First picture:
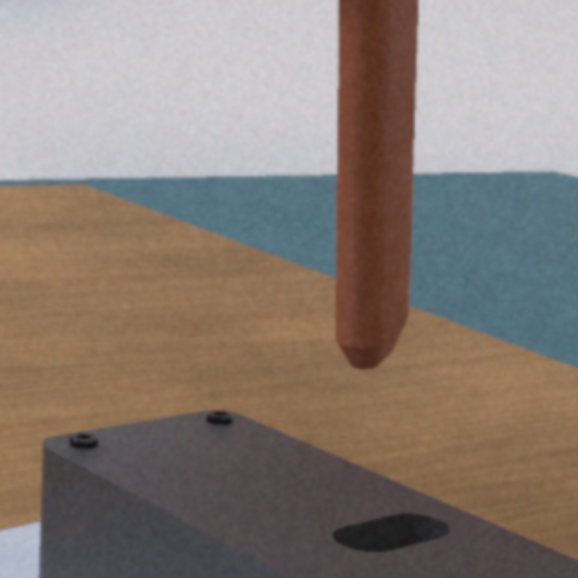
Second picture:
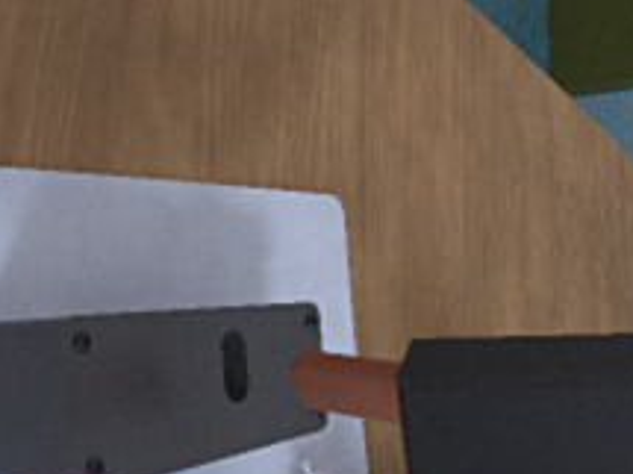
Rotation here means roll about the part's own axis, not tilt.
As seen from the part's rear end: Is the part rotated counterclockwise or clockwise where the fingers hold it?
Counterclockwise
